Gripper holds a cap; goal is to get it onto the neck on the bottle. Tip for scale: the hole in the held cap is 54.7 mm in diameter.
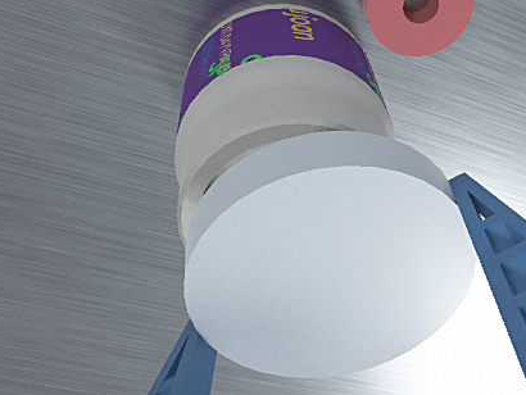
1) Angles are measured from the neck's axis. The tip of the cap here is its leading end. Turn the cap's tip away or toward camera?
away
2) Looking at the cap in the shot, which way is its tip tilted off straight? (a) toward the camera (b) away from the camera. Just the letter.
a
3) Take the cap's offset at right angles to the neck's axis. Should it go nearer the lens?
No
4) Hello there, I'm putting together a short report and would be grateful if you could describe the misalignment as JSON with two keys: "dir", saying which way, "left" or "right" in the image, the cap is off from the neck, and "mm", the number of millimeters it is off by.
{"dir": "right", "mm": 6.4}
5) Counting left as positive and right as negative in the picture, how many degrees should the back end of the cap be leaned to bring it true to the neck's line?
2°
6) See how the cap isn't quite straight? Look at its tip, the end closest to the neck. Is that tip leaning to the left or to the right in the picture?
Left
